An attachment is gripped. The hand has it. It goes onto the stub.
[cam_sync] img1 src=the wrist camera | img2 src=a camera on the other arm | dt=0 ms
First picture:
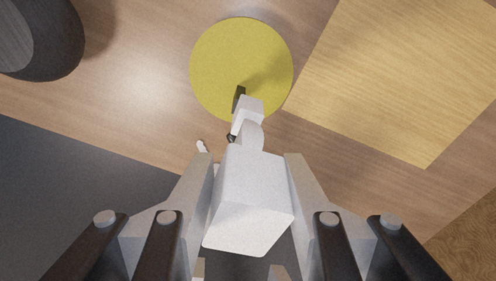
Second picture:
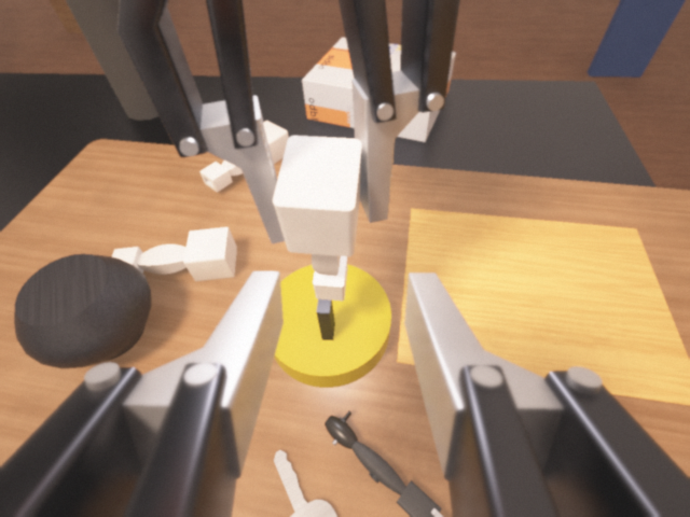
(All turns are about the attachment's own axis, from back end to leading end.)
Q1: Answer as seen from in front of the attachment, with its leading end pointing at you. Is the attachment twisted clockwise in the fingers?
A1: no
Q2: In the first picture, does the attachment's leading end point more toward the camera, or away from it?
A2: away
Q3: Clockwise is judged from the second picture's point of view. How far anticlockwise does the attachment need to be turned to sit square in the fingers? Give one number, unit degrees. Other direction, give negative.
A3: 19
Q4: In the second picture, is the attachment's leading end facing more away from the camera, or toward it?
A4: away
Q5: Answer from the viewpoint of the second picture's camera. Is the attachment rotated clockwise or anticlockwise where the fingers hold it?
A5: clockwise
